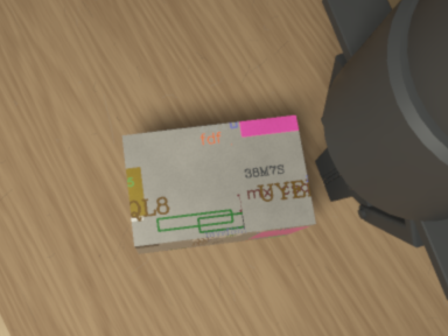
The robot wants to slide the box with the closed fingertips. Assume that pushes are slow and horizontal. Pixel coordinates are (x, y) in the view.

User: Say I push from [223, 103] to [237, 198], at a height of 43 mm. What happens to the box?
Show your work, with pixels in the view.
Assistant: In the view, it goes mostly down.
The center of mass is at [210, 190].
The push's line passes right of the center of mass.
Pushing down, right of the center of mass, turns it clockwise.
Answer: It slides, and turns clockwise by about 40° (seen from above).
